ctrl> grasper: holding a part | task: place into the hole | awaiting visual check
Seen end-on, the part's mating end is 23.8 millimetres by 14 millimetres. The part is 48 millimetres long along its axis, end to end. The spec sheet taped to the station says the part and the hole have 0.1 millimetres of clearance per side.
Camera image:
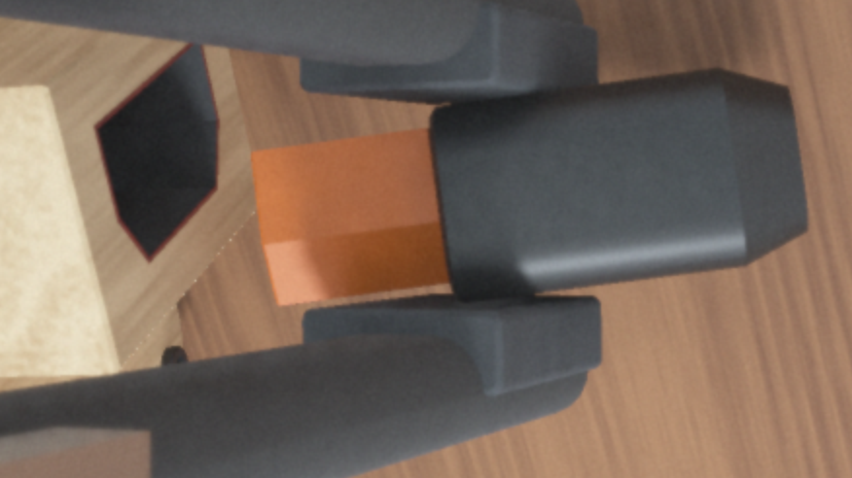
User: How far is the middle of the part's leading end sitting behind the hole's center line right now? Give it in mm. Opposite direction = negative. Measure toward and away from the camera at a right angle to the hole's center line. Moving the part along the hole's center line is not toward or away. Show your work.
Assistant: Tip at (283, 229), hole at (167, 152)
Gap along the axis ≈ 9.9 mm
Pushed straight in, it lands at (189, 234)
Its miss has a component of 17.2 px away from the viewer
Scale that way ≈ 4.55 px/mm
Offset = 17.2 / 4.55 = 3.8 mm
Answer: +3.8

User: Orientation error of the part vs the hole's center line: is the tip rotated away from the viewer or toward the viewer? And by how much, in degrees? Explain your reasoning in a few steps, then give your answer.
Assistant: If it were straight, the part would be seen about 67° from end-on
It's seen about 80° from end-on
Its rear end leans 80 - 67 = 13° away from the viewer, so its tip points toward the viewer
Answer: 13 degrees toward

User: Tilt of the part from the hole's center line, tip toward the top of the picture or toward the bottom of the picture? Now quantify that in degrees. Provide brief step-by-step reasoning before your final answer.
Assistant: Tip at (283, 229)
30 mm back along its center line: (595, 188)
If it were straight, that would be at (589, 215)
The difference has a component of 25.9 px toward the top of the picture
At about 10.8 px/mm, that's 25.9 / 10.8 = 2.4 mm
Its rear end leans asin(2.4 / 30) = 5° that way, so its tip points toward the bottom of the picture
Answer: 5 degrees down

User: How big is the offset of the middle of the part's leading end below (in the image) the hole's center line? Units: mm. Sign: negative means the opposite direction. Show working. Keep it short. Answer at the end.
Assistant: Tip at (283, 229), hole at (167, 152)
Gap along the axis ≈ 9.9 mm
Pushed straight in, it lands at (189, 234)
Its miss has a component of 83.4 px toward the bottom of the picture
Scale that way ≈ 10.38 px/mm
Offset = 83.4 / 10.38 = 8.0 mm
Answer: +8.0

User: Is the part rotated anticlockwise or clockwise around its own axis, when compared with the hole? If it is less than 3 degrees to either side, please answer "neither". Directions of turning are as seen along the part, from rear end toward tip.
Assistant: Clockwise
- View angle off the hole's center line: 64 degrees
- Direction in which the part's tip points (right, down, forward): [-0.99, 0.13, 0.09]
